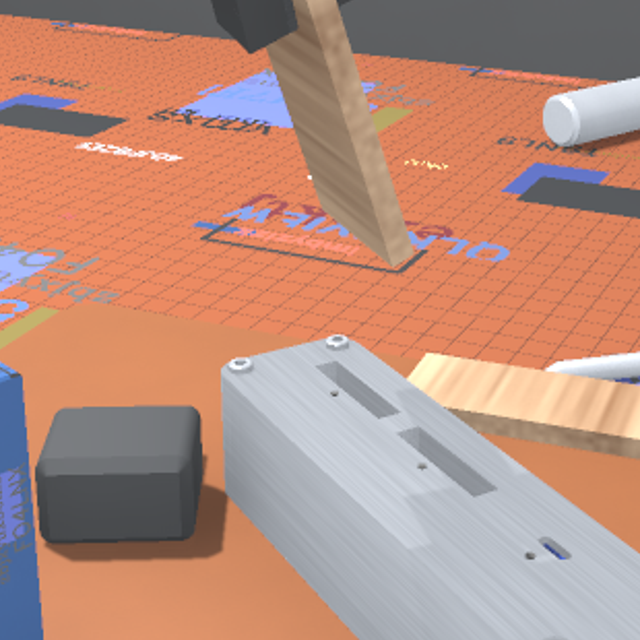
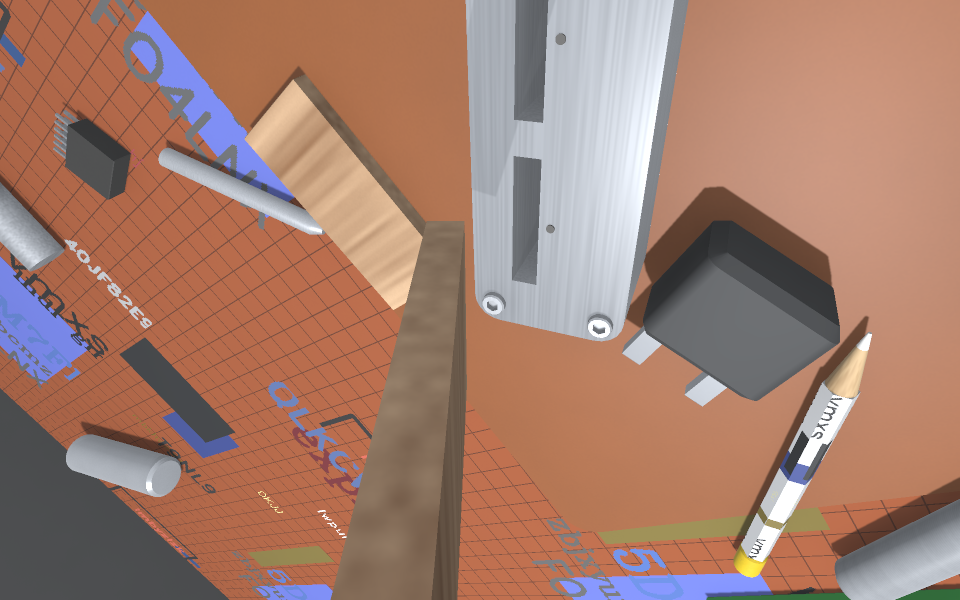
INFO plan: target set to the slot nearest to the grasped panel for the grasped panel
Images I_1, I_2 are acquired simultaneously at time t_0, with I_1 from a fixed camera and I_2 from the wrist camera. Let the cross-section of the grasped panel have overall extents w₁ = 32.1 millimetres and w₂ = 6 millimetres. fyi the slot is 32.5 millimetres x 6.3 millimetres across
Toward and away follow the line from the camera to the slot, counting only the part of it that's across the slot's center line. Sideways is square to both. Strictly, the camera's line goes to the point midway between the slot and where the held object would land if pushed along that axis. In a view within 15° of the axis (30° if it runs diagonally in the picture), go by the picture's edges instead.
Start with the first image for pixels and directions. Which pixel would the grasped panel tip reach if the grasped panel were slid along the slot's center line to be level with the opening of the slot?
[367, 396]
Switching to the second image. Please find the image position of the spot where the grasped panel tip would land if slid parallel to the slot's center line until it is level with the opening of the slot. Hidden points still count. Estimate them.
[525, 204]
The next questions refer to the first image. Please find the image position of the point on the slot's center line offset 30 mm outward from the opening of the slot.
[355, 275]
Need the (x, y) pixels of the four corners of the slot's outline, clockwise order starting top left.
[314, 366], [336, 360], [401, 412], [378, 418]
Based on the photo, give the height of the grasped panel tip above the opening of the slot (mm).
43 mm
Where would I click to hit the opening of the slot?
[356, 388]
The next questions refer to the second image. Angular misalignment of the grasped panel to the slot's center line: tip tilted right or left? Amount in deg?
left, 14.3°
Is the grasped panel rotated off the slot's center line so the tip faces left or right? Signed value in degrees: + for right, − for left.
-14.3
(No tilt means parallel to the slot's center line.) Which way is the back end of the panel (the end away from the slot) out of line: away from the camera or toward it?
Toward it
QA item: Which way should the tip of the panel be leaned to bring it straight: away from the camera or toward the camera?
The tip should be leaned 17.9° toward the camera.
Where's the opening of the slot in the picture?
[525, 224]
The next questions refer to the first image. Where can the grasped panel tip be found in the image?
[366, 231]
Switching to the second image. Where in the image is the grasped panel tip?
[448, 309]
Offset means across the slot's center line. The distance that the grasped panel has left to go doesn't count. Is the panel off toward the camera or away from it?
toward
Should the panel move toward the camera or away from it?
away
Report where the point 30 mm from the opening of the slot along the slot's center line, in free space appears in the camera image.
[477, 294]
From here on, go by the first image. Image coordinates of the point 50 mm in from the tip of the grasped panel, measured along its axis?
[308, 53]
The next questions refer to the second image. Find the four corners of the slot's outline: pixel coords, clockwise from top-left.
[513, 155], [541, 159], [536, 285], [512, 280]
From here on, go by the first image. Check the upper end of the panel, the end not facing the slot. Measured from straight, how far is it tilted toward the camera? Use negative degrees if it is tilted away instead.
17.7°
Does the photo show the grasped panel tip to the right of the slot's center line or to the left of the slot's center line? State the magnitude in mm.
right, 3 mm
